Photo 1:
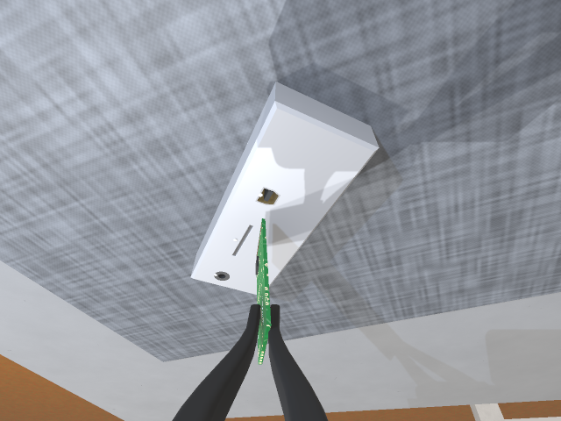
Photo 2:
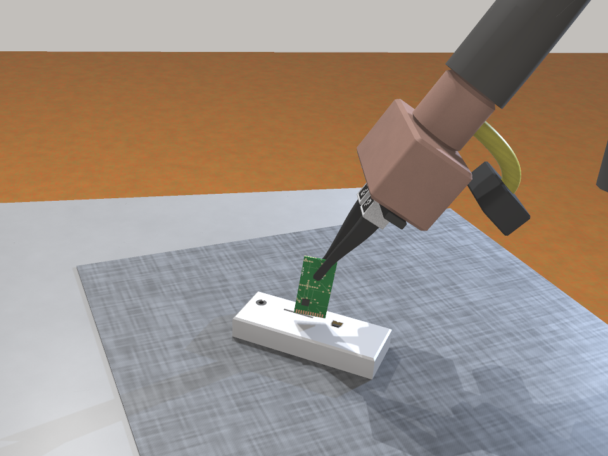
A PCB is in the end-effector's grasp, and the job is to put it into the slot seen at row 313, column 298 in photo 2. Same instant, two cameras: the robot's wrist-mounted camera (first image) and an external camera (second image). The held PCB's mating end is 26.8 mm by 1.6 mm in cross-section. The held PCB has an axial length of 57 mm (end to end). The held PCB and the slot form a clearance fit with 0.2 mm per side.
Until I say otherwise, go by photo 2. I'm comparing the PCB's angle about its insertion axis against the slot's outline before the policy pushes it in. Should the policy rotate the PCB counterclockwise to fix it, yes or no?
No.
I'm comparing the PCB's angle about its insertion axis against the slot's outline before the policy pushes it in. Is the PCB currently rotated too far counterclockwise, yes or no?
Yes.
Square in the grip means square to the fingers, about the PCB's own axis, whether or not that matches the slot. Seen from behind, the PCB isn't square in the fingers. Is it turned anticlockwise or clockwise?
clockwise
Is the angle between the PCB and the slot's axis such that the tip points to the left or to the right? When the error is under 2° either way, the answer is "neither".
left
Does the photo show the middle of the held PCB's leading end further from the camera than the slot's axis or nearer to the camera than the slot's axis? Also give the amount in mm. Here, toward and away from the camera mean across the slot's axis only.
nearer, 10 mm
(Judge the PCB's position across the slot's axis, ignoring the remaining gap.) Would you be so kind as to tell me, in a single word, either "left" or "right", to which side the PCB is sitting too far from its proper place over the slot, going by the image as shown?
right
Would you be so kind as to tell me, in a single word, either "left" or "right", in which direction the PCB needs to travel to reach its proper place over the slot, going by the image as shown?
left
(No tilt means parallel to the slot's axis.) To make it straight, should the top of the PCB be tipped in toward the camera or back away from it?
It should be tipped 4 degrees back away from the camera.
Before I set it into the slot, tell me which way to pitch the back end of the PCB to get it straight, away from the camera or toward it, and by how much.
Away from the camera by 4°
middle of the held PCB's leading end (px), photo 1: [260, 238]
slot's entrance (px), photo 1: [242, 241]
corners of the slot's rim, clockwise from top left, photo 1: [249, 225], [253, 226], [235, 256], [232, 255]
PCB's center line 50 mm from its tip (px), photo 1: [263, 328]
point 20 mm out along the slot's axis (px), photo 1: [238, 272]
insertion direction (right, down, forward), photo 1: [0.00, -0.69, 0.73]
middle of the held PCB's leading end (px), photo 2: [309, 315]
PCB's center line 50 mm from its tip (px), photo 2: [319, 266]
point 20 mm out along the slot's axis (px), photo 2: [299, 293]
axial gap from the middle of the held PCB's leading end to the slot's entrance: 6 mm
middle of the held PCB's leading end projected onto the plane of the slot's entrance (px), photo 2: [309, 320]
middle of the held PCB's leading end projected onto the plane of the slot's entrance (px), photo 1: [261, 230]
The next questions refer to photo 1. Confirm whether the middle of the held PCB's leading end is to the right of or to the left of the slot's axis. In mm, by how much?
right, 9 mm
